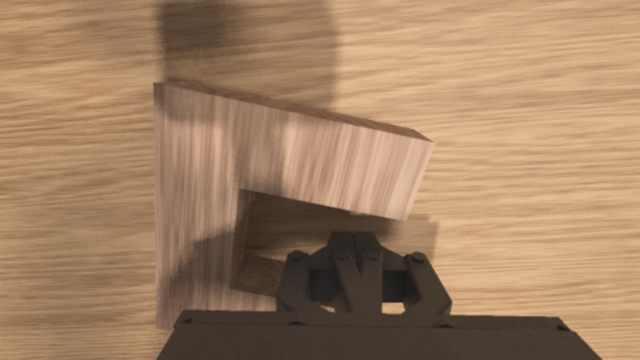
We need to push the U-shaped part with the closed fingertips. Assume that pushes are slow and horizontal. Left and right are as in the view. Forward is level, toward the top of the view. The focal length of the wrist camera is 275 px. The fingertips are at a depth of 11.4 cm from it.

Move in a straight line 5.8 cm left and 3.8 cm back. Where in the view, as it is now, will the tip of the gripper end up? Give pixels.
(225, 312)

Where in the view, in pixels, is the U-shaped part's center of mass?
(264, 230)

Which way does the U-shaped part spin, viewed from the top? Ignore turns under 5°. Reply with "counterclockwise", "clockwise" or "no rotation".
clockwise

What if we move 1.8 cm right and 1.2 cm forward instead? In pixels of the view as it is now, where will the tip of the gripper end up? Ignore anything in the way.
(398, 220)

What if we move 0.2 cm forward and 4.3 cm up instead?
(364, 331)
